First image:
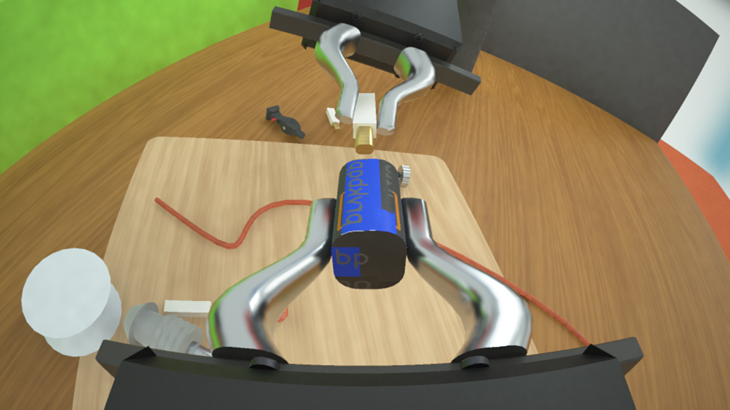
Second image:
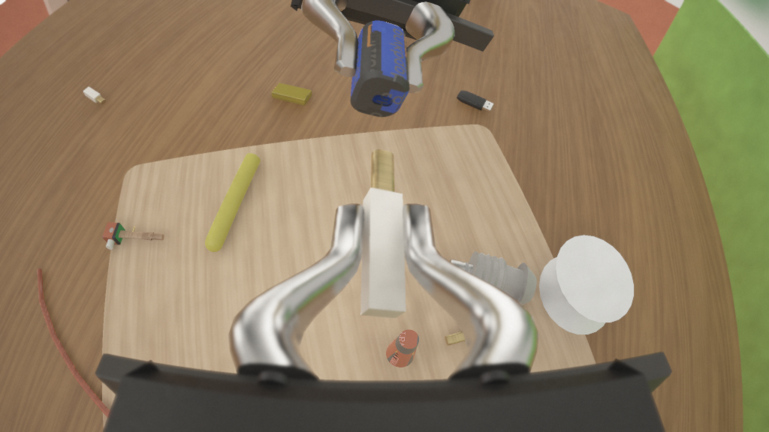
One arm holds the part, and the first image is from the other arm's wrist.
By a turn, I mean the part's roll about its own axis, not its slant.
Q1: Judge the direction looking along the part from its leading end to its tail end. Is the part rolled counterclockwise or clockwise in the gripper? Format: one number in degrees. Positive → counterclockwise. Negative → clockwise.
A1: 20
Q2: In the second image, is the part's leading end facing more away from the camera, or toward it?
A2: away
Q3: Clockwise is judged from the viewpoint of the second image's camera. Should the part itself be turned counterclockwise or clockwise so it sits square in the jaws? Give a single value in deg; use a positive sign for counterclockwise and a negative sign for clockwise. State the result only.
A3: 20
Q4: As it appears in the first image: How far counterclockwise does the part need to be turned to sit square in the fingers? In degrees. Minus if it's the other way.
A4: -20
